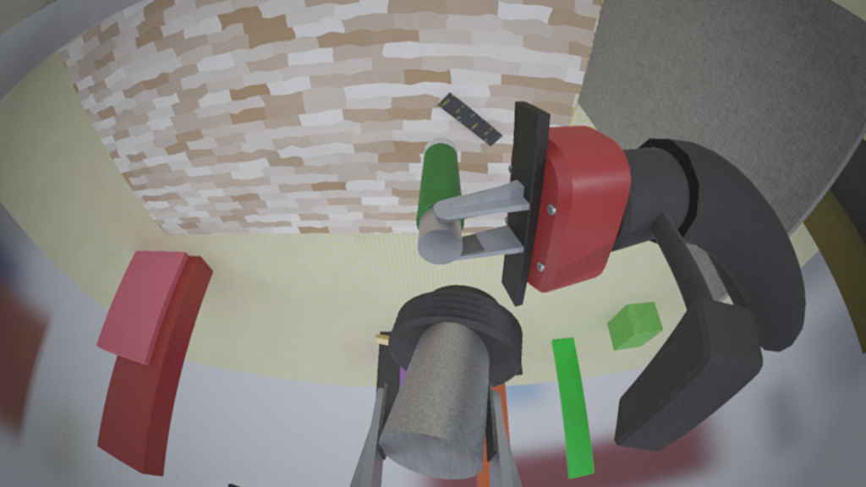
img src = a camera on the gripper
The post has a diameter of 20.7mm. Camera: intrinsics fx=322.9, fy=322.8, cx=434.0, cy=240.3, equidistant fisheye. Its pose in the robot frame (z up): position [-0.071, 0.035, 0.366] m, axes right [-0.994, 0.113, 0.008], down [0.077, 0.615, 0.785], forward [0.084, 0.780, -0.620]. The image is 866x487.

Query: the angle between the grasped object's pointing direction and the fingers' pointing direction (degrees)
11°
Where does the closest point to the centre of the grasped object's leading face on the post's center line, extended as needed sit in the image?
(439, 299)
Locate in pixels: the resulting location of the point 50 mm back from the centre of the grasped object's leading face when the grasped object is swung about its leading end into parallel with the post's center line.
(467, 433)
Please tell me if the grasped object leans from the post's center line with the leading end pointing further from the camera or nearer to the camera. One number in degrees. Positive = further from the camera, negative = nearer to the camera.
1
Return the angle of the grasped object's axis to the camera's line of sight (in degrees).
50°
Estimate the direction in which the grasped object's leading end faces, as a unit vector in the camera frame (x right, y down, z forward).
[0.20, -0.60, 0.77]
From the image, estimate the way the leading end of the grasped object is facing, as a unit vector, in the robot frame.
[-0.18, 0.26, -0.95]
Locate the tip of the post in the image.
(440, 247)
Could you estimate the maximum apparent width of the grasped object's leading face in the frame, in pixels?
79 px
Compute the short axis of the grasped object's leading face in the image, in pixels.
51 px
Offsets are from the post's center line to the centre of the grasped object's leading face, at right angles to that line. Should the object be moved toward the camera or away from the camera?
toward the camera
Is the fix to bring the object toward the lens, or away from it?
Toward the lens, 8.0 mm.
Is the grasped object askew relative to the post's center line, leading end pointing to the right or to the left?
Right
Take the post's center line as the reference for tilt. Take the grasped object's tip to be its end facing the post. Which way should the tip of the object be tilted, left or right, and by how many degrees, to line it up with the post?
Left, 11 degrees
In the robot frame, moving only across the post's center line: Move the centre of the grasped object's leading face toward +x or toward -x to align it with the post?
+x
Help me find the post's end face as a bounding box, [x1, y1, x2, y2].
[417, 229, 462, 264]
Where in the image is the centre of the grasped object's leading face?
(462, 312)
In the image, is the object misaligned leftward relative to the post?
No
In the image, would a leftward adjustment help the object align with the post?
Yes
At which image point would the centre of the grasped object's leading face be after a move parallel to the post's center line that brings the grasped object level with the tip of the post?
(459, 260)
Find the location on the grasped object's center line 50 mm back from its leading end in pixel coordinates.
(438, 431)
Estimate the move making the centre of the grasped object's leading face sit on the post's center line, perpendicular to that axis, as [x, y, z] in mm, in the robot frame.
[8.5, -8.3, -2.0]
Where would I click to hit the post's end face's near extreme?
(439, 229)
